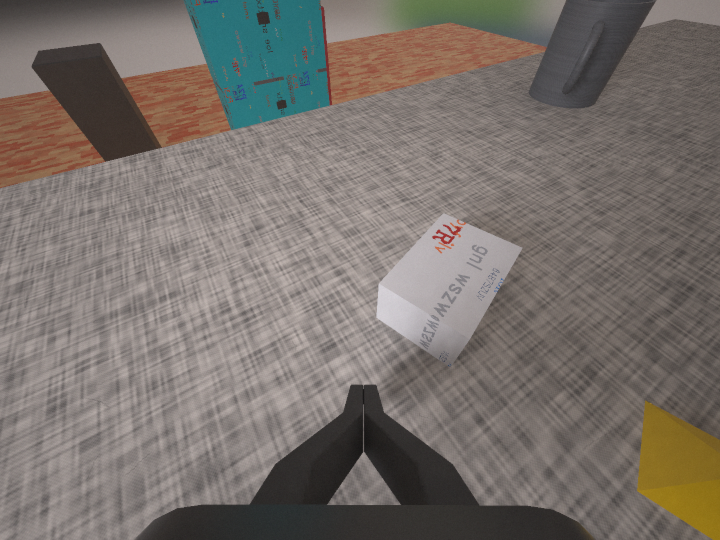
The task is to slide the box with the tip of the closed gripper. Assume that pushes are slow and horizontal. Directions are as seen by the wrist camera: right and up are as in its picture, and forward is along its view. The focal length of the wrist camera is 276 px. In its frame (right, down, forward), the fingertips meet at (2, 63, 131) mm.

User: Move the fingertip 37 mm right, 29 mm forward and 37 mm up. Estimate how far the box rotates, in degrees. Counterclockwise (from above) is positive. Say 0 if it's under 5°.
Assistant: 0

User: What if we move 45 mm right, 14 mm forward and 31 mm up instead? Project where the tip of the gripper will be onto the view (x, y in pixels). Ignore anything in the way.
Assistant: (449, 330)

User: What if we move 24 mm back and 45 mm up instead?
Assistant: (364, 317)
